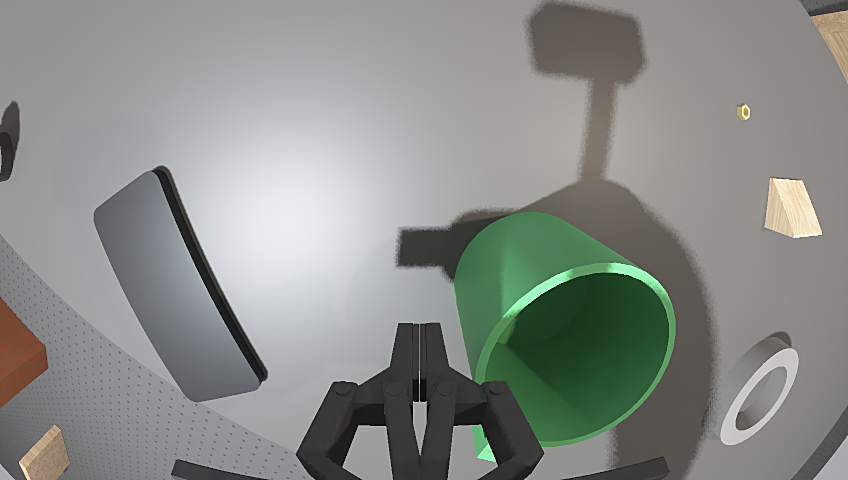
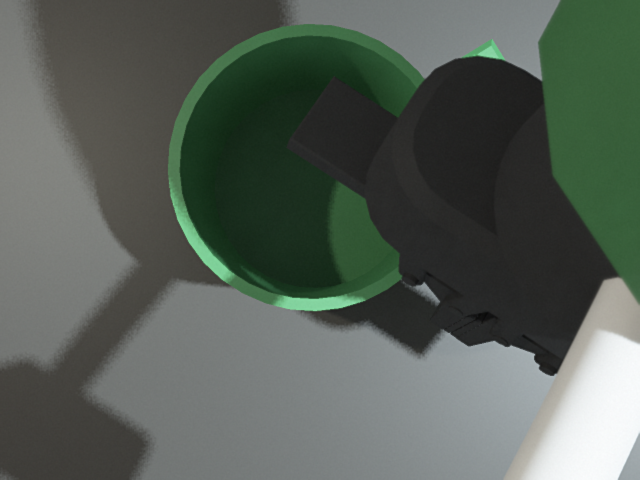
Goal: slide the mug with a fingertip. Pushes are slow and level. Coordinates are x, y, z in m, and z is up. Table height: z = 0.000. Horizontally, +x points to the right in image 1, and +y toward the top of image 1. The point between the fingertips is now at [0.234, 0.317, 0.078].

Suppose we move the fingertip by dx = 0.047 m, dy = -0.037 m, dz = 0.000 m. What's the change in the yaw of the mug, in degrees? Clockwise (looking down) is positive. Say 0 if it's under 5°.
-32

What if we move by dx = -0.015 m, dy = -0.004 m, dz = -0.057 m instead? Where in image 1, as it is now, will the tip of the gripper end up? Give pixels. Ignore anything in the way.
[390, 285]

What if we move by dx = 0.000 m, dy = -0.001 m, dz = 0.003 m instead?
[419, 342]
